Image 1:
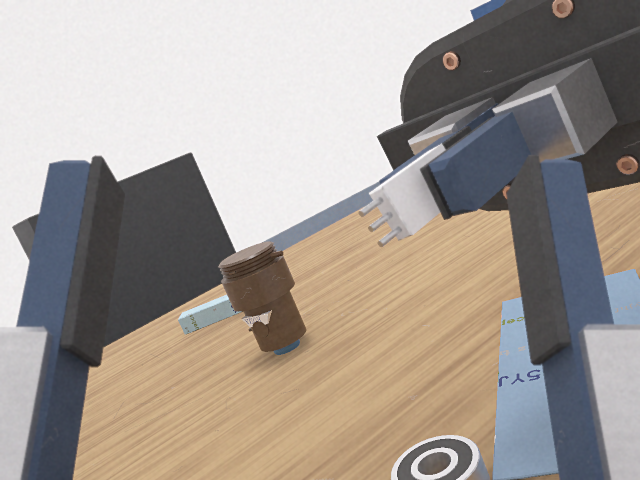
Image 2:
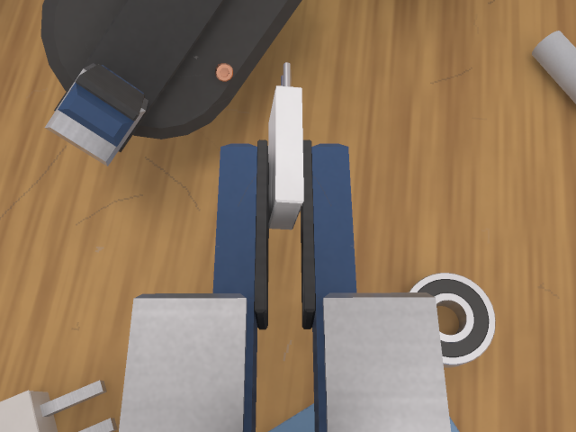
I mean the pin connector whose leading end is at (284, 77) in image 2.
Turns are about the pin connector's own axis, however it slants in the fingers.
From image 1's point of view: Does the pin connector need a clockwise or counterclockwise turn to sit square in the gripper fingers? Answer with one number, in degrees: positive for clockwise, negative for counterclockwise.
+8

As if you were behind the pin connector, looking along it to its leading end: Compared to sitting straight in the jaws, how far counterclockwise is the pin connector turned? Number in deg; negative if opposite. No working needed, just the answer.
-8

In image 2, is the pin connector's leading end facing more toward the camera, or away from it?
away

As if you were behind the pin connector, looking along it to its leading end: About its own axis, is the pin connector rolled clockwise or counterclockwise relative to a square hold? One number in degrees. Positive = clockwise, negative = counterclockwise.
+8
